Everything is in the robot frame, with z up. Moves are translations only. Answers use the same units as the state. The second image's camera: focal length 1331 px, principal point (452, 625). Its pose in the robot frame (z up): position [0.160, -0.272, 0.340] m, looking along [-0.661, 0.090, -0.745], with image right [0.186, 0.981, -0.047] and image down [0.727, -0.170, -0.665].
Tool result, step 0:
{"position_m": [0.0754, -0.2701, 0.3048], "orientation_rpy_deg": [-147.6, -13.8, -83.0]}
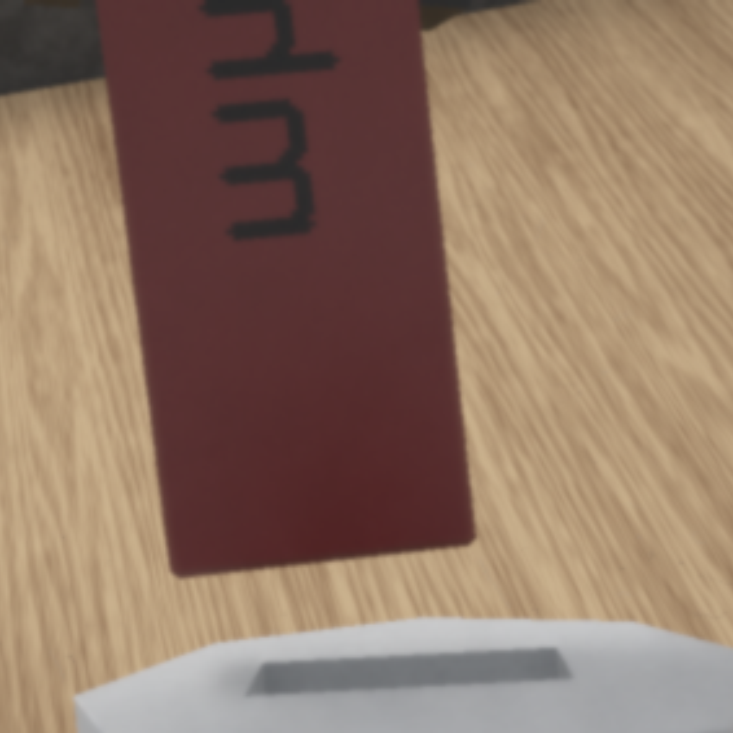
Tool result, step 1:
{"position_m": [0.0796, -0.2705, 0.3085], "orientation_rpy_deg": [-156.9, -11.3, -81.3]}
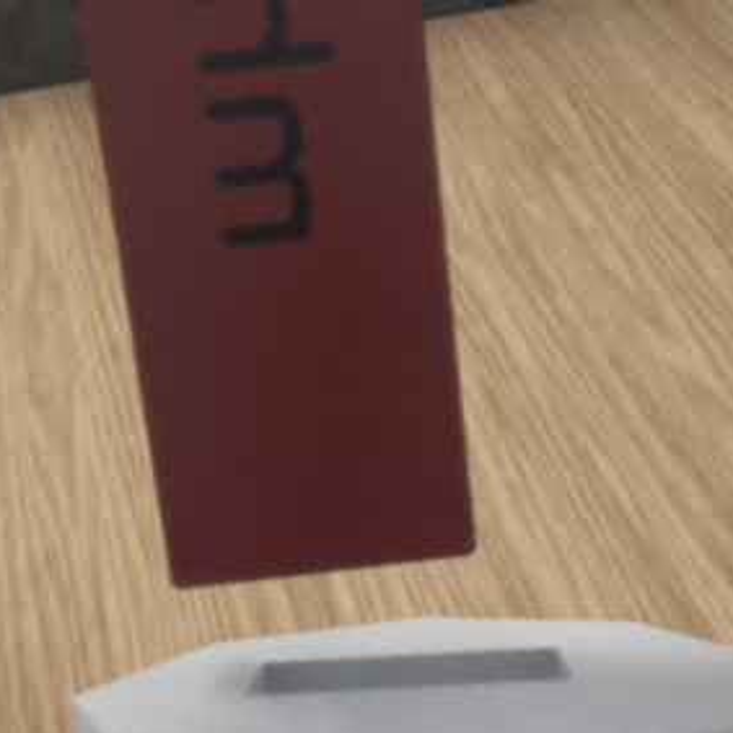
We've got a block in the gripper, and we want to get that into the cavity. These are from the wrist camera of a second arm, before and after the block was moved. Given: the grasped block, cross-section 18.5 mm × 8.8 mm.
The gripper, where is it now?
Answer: [0.0796, -0.2705, 0.3085]
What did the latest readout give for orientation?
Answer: [-156.9, -11.3, -81.3]
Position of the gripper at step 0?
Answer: [0.0754, -0.2701, 0.3048]
